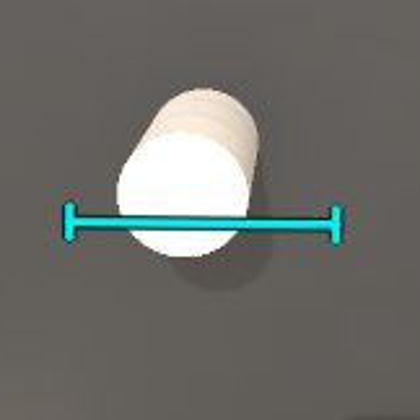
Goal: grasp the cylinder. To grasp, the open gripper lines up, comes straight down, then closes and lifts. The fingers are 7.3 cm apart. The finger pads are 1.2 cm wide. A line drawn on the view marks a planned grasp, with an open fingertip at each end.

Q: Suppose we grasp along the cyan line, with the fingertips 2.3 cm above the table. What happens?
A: It slips out as the fingers close.
